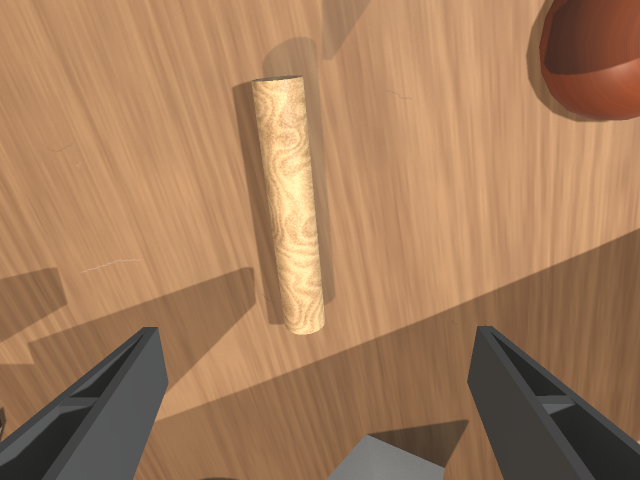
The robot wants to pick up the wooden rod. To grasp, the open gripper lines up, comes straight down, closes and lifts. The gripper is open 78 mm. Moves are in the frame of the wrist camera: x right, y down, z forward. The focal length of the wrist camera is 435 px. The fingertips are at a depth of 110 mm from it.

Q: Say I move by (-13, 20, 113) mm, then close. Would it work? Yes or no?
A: No

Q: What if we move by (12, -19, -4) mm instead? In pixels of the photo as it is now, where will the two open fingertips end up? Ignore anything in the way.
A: (205, 281) and (525, 280)

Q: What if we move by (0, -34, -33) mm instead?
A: (95, 214) and (537, 214)
